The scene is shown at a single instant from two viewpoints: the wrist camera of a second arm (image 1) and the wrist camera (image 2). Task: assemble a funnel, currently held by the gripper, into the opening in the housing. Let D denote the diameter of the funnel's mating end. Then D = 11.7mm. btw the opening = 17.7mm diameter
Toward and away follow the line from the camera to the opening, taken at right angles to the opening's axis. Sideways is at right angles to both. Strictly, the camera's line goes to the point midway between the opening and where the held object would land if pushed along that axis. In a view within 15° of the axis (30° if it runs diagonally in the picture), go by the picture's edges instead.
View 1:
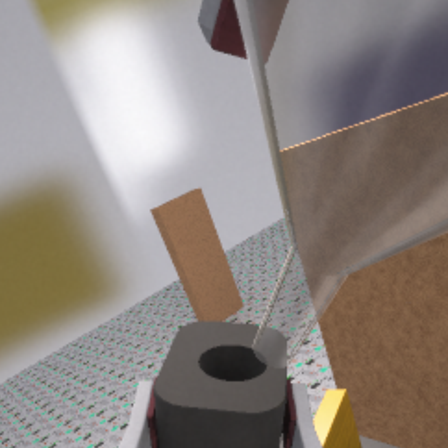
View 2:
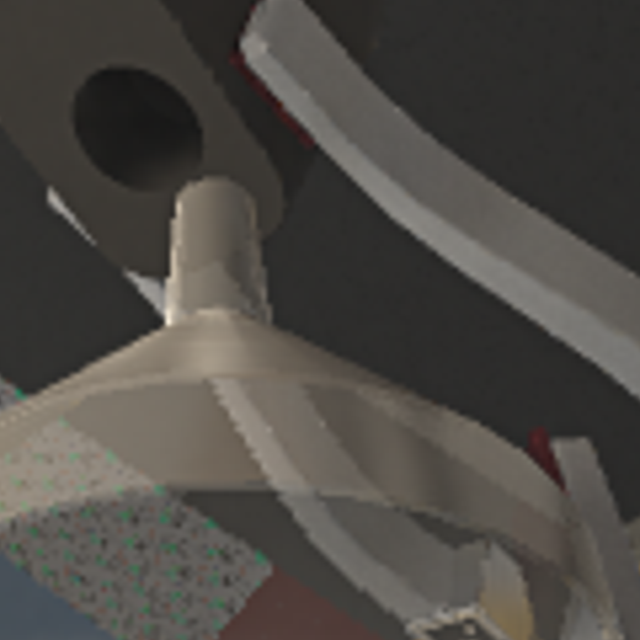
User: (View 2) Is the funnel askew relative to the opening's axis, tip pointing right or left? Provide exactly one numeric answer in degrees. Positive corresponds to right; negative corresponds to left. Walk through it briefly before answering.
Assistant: Tip at [214, 211]
50 mm back along its center line: [222, 530]
If it were straight, that would be at [38, 509]
The difference has a component of 160.0 px right
At about 10.81 px/mm, that's 160.0 / 10.81 = 14.8 mm
Its tail end leans asin(14.8 / 50) = 17° that way, so its tip points left
Answer: -17

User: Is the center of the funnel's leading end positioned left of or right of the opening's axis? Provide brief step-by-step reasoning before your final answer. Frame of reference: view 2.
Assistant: Tip at [214, 211], opening at [137, 132]
Gap along the axis ≈ 9.7 mm
Pushed straight in, it lands at [240, 168]
Its miss has a component of 106.0 px right
Scale that way ≈ 8.15 px/mm
Offset = 106.0 / 8.15 = 13.0 mm
Answer: right
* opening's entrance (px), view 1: [232, 362]
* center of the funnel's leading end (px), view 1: [272, 352]
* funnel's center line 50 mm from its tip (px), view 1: [401, 102]
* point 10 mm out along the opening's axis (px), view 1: [234, 327]
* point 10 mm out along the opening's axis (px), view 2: [106, 174]
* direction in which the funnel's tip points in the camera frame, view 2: [-0.05, -0.72, 0.69]
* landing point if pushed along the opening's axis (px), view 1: [268, 387]
